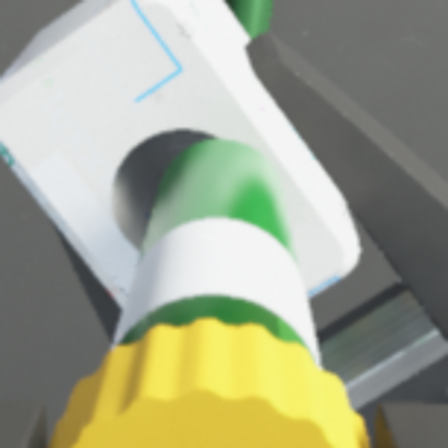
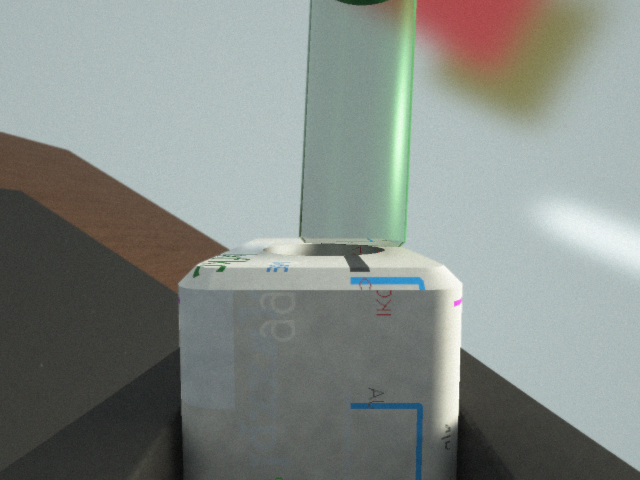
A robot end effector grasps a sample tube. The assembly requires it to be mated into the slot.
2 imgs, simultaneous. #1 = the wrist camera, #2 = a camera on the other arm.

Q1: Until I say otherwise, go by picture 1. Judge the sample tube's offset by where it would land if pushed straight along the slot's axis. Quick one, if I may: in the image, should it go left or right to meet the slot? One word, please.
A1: left

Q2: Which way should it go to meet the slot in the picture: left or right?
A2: Left

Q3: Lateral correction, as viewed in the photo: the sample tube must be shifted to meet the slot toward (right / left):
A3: Left

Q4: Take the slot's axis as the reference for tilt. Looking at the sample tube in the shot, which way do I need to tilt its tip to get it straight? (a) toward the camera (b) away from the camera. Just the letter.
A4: a
